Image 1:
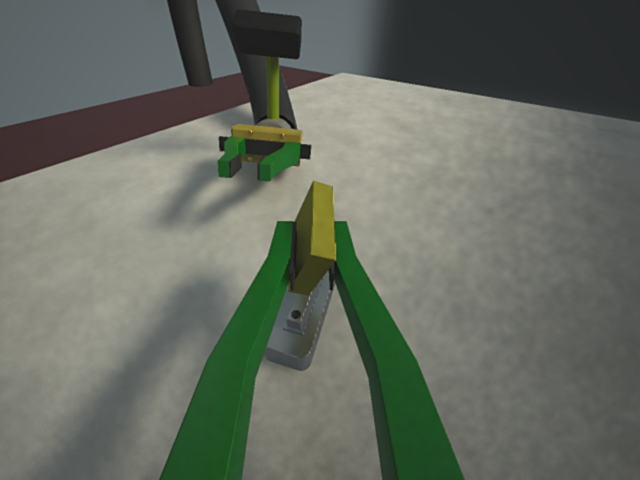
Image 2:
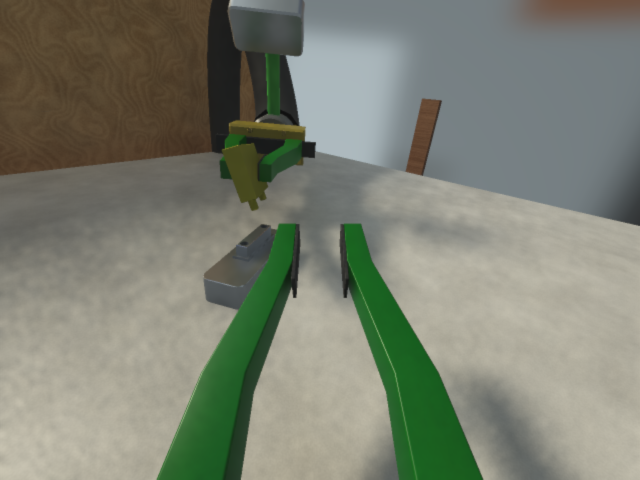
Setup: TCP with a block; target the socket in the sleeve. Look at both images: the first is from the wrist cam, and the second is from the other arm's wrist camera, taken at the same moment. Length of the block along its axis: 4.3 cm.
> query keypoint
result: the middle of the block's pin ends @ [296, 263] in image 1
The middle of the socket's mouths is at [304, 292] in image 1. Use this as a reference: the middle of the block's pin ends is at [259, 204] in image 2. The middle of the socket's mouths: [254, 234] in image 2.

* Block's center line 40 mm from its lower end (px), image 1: [321, 219]
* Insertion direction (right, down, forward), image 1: [0.00, 0.74, 0.68]
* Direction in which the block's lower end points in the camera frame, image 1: [-0.34, 0.59, 0.73]
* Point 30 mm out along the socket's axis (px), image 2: [254, 198]
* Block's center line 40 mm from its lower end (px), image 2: [241, 150]
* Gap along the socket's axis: 27 mm
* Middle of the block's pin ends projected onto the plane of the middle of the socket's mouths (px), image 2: [260, 235]
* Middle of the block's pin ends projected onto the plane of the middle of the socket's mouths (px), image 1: [298, 290]
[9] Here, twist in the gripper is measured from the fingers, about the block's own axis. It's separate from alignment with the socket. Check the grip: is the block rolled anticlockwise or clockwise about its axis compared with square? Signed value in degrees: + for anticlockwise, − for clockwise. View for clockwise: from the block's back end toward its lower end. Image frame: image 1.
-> -1
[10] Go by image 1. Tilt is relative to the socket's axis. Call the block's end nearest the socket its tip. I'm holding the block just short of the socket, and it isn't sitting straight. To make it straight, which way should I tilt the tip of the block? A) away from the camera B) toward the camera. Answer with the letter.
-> B
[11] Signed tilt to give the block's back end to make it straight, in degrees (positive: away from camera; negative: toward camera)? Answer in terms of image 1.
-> +10°
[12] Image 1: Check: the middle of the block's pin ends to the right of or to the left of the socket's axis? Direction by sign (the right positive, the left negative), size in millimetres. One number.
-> -4
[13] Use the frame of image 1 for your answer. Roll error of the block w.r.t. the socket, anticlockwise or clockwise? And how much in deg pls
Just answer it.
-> Anticlockwise, 17°
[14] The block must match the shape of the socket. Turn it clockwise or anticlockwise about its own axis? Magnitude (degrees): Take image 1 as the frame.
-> Clockwise, 17°
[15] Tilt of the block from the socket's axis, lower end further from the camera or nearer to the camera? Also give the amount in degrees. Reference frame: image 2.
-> Nearer, 12°
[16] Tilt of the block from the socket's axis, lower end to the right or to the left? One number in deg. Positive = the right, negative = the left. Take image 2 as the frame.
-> 18
